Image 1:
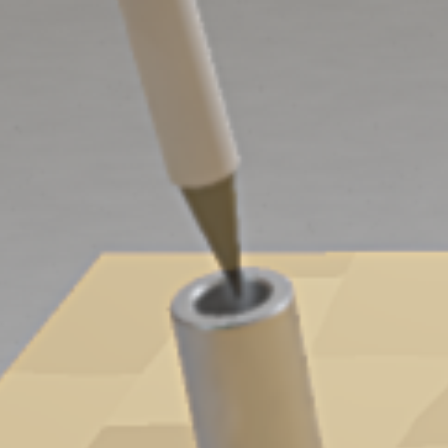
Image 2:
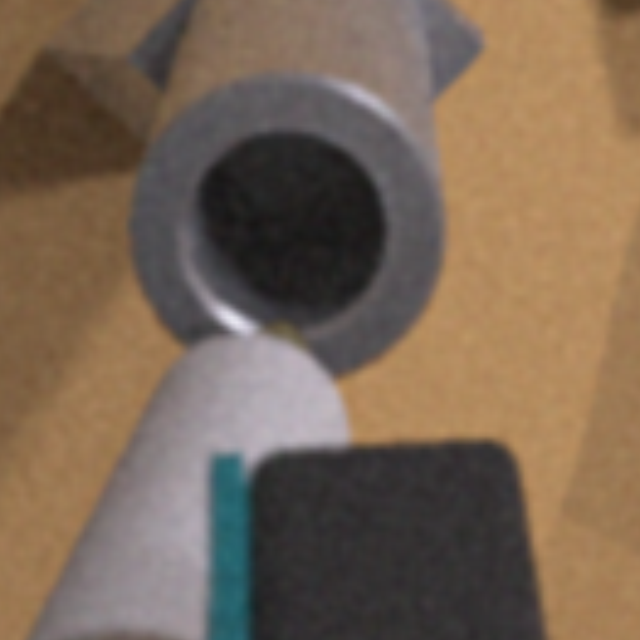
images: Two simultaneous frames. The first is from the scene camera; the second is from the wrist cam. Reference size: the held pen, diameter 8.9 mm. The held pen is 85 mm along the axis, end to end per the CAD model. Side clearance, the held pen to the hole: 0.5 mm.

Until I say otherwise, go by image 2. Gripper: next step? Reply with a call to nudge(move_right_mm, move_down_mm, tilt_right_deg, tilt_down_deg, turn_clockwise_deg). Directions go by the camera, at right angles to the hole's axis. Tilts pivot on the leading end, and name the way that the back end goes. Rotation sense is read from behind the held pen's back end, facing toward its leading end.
nudge(-0.2, -4.2, 4, 0, 0)
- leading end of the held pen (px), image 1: (239, 296)
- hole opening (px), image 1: (231, 295)
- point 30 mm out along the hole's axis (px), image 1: (190, 83)
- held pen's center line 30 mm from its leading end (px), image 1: (180, 87)
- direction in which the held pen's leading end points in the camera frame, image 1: [0.17, 0.86, 0.49]
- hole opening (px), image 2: (286, 232)
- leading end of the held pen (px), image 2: (289, 325)
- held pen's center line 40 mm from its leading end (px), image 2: (180, 604)
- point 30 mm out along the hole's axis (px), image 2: (269, 403)
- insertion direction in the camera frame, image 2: [0.05, -0.06, 1.00]
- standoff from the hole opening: 2 mm
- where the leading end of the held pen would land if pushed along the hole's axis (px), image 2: (290, 316)
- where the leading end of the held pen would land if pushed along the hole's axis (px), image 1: (241, 309)
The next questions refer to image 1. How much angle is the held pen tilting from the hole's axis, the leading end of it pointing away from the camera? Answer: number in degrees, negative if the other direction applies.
1
